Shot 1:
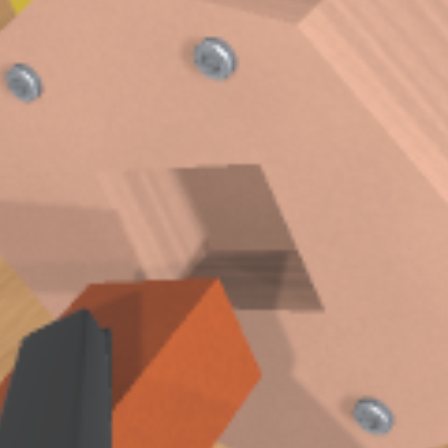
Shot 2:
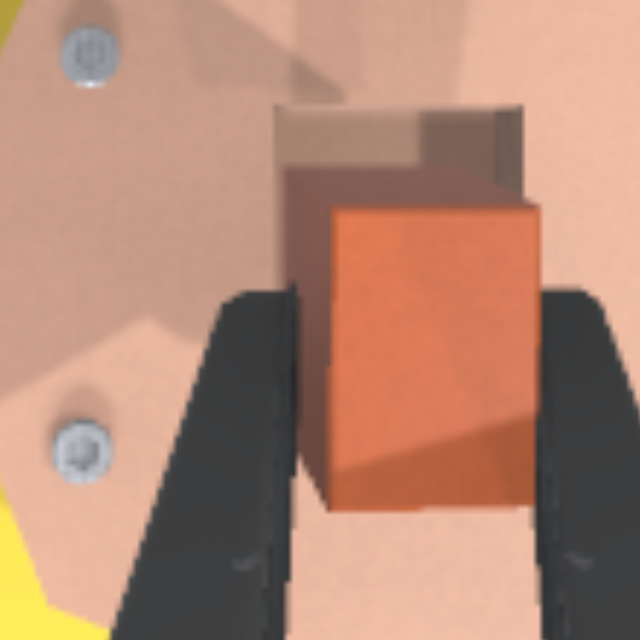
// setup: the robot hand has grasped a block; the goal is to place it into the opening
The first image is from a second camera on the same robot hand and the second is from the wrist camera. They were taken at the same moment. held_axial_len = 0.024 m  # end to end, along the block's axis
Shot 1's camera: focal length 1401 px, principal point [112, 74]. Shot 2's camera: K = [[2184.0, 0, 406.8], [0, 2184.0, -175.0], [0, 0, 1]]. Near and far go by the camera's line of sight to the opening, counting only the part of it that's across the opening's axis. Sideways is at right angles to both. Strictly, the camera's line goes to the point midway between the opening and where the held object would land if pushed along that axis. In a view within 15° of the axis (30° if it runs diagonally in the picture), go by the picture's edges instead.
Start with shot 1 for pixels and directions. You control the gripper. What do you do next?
Swing the block's tail end 5 degrees away from the viewer, pivoting on its tip. Shift the block 3.3 mm to the left. Then guide it straight in.

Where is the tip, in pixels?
[175, 326]

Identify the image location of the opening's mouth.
[206, 239]

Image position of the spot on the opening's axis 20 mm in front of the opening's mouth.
[91, 367]

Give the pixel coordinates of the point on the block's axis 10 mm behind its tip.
[122, 393]

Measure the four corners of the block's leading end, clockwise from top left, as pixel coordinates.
[90, 282], [219, 275], [263, 373], [134, 373]

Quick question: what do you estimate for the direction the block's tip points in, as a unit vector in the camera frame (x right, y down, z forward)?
[0.51, -0.48, 0.71]

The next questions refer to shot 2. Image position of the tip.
[368, 291]

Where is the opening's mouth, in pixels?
[399, 267]

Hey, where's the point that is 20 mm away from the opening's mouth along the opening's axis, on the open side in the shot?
[449, 284]

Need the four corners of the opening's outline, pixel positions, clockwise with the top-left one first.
[274, 105], [522, 105], [526, 430], [271, 435]

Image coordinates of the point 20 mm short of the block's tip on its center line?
[423, 346]

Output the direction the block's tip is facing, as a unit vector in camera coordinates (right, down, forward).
[-0.17, 0.06, 0.98]

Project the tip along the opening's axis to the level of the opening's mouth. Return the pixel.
[350, 283]

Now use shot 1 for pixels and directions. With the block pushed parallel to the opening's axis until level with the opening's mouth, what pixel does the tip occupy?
[226, 267]
